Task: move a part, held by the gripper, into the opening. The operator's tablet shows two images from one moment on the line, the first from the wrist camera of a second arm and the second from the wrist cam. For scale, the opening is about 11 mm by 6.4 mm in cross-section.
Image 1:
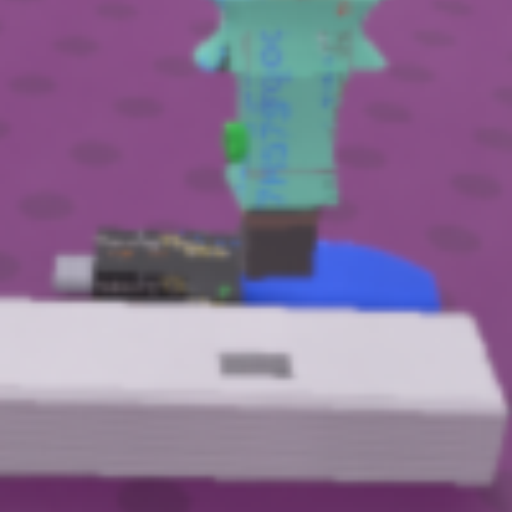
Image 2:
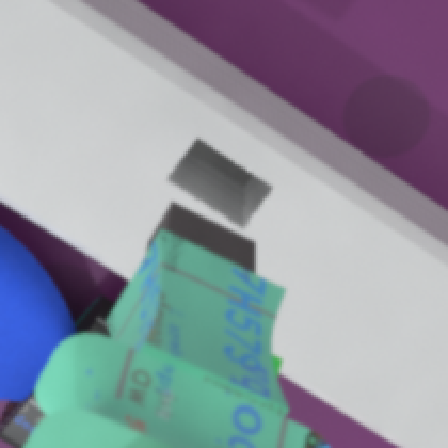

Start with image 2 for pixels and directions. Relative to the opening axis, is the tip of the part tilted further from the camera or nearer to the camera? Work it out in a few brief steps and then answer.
If it were straight, the part would be seen about 25° from end-on
It's seen about 29° from end-on
Its rear end leans 29 - 25 = 4° further from the camera, so its tip points nearer to the camera
Answer: Nearer

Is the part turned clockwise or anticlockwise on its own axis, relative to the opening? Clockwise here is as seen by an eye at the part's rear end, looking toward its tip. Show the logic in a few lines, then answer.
Across its tip, its midline runs from [161, 221] to [241, 259]
Matched to the opening, that would run from [164, 217] to [239, 263]
So it's rolled about 6° anticlockwise
Answer: Anticlockwise
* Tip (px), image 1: [275, 270]
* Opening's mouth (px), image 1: [255, 364]
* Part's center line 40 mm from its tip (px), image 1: [292, 12]
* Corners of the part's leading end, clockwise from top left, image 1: [239, 264], [303, 261], [311, 278], [246, 281]
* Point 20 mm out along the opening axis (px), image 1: [269, 250]
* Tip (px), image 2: [202, 240]
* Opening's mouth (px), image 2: [220, 184]
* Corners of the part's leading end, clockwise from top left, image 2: [173, 201], [253, 240], [230, 278], [150, 240]
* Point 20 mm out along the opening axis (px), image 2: [215, 256]
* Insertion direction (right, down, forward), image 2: [0.00, -0.43, 0.90]
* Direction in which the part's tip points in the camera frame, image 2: [0.01, -0.49, 0.87]
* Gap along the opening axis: 16.1 mm
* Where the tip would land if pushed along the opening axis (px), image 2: [207, 183]
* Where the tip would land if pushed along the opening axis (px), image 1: [263, 361]
